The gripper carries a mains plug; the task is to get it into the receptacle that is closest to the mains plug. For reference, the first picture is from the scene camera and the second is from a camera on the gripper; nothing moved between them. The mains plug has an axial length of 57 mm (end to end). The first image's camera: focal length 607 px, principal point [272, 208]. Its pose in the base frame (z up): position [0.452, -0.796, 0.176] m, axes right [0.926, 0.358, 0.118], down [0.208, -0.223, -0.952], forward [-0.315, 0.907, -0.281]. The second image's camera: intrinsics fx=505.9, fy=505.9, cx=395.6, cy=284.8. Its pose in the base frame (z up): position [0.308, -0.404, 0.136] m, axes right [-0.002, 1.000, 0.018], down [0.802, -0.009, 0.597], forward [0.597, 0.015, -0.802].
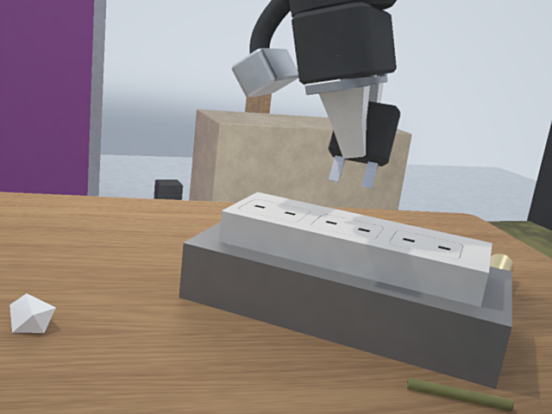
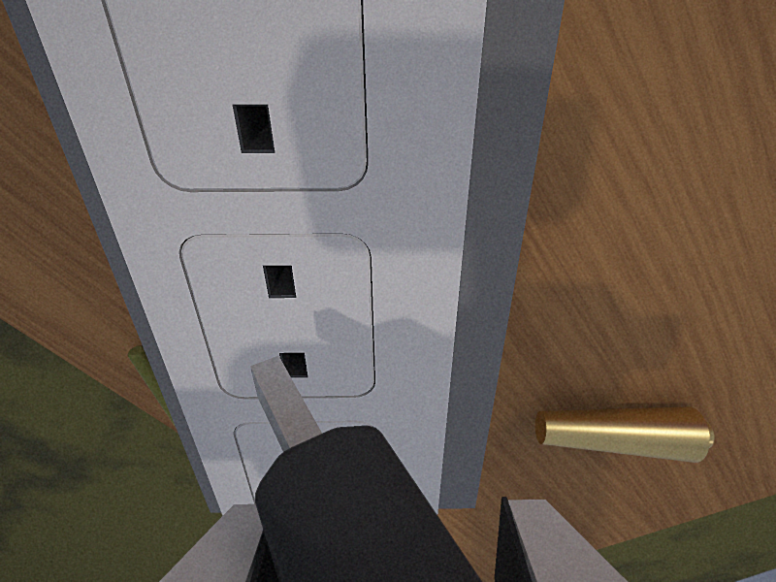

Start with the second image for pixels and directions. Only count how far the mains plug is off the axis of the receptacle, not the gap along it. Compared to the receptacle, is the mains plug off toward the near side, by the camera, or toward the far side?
Toward the near side, 4 mm.

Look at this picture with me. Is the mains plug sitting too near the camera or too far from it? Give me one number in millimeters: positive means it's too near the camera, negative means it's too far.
+4 mm

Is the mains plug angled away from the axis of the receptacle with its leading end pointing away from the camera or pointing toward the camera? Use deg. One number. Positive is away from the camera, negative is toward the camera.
+9

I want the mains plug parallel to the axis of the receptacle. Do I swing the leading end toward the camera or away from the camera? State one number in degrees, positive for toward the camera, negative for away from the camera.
+9

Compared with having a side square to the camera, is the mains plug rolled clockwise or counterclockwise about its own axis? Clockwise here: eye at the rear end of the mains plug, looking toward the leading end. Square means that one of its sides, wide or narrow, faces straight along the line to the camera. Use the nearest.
clockwise

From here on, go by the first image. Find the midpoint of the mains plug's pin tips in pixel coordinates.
[350, 185]

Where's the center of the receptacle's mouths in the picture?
[347, 226]

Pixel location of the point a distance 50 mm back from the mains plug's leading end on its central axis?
[369, 114]

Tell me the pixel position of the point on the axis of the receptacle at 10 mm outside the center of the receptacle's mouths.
[349, 211]

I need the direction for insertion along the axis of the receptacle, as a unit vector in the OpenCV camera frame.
[-0.12, 0.95, 0.28]

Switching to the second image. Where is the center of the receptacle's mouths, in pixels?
[287, 326]

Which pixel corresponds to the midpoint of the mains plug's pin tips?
[277, 424]

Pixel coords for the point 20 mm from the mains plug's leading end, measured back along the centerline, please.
[331, 536]

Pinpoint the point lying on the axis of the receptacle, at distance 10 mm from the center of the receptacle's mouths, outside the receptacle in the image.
[278, 362]

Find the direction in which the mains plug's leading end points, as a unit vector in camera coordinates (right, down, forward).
[-0.50, -0.51, 0.69]

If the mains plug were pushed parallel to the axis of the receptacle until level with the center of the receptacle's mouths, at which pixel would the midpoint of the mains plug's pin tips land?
[300, 313]

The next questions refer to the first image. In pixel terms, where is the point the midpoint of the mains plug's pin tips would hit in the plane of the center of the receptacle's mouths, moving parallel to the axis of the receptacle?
[343, 224]

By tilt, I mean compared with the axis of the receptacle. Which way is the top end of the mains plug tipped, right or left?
It's tipped right.

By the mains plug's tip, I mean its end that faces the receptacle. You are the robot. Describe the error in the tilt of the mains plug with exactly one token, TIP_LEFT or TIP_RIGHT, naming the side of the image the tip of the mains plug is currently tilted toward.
TIP_LEFT

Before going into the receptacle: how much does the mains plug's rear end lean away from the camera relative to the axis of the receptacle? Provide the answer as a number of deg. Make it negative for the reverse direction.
+29

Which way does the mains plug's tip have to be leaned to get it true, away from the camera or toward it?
Away
